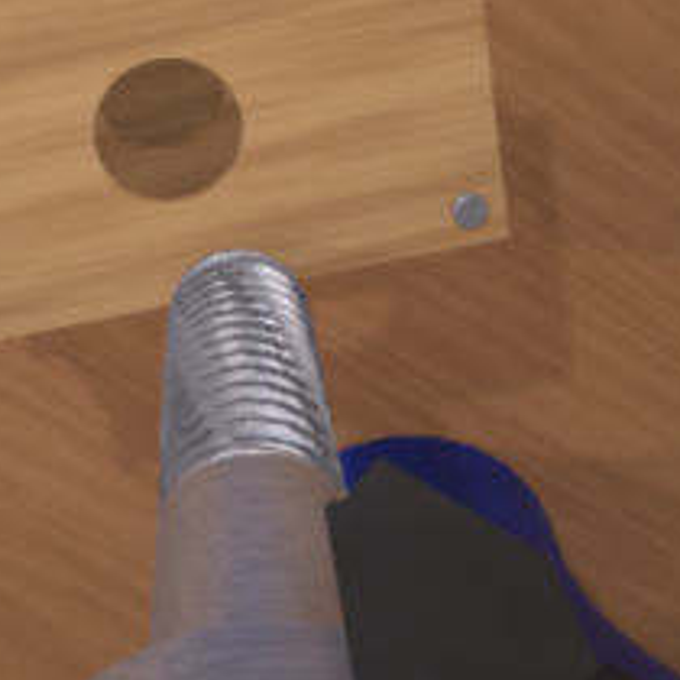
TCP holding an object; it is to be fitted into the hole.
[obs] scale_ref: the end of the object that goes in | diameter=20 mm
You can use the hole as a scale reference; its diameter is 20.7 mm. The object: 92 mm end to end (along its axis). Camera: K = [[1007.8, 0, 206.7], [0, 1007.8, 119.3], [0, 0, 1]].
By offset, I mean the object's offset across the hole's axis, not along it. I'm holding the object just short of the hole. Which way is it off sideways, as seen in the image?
Right.

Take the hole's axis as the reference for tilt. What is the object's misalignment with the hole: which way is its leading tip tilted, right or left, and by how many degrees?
Right, 5 degrees

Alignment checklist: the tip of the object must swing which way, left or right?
left

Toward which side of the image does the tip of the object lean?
Right

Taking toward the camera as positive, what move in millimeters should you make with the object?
27 mm

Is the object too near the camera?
No

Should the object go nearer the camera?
Yes

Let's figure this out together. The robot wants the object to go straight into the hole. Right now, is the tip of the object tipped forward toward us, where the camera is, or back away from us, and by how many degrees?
Forward toward us, 4 degrees.

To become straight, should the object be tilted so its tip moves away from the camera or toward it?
It should be tilted so its tip moves away from the camera.
